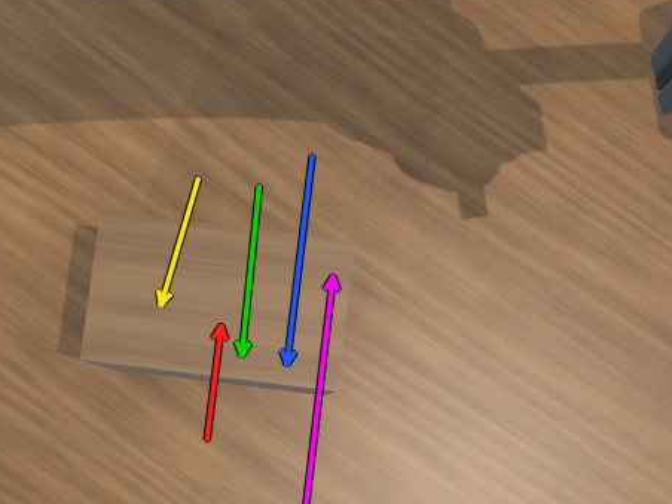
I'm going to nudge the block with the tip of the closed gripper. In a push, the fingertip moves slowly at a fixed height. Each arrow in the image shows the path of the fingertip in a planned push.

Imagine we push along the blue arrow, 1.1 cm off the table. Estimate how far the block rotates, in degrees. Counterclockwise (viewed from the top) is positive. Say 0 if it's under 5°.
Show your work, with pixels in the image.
The push goes from [312, 156] to [286, 364].
In the image, it goes mostly down.
The center of mass is at [220, 310]. Projected to the push's height, it's at [222, 317].
The push's line passes right of the center of mass.
Pushing down, right of the center of mass, turns it clockwise.
Answer: -58
